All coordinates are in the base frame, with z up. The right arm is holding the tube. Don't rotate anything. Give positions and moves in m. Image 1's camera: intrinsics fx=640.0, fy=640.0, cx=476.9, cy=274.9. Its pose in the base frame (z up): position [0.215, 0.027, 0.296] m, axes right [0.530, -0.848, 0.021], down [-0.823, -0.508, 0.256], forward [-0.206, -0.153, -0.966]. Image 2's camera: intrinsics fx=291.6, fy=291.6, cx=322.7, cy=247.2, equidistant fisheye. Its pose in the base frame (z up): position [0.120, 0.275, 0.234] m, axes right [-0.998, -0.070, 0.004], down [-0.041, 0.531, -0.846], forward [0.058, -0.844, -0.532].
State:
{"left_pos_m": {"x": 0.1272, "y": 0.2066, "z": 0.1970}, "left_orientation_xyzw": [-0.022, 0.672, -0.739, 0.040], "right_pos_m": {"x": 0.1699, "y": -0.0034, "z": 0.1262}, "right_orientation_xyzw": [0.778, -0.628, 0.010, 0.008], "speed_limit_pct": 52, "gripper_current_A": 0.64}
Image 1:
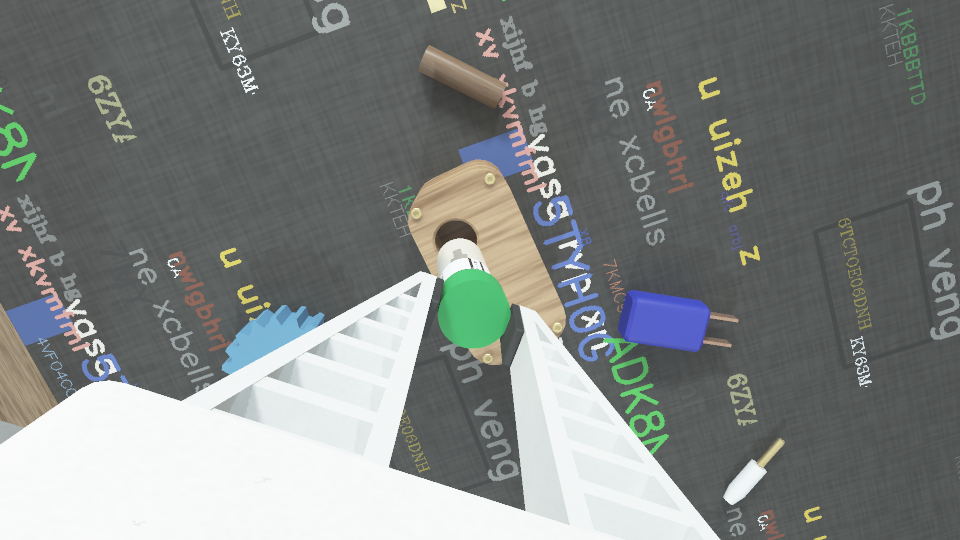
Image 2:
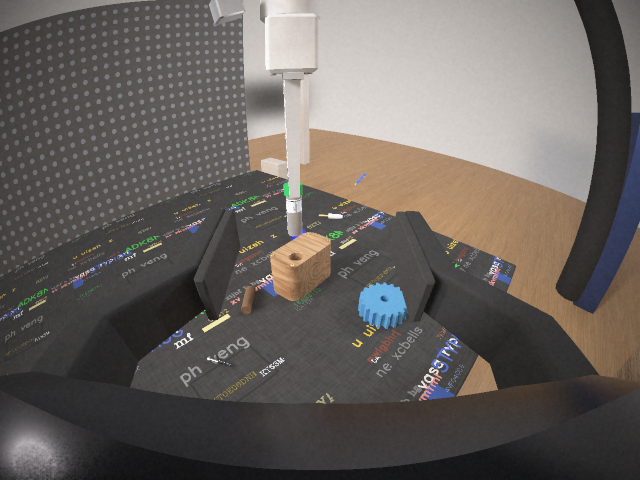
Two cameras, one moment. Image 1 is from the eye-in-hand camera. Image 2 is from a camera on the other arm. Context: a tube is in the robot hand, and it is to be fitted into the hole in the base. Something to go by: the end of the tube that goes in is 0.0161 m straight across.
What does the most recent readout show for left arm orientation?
[-0.022, 0.672, -0.739, 0.040]
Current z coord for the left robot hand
0.1970 m
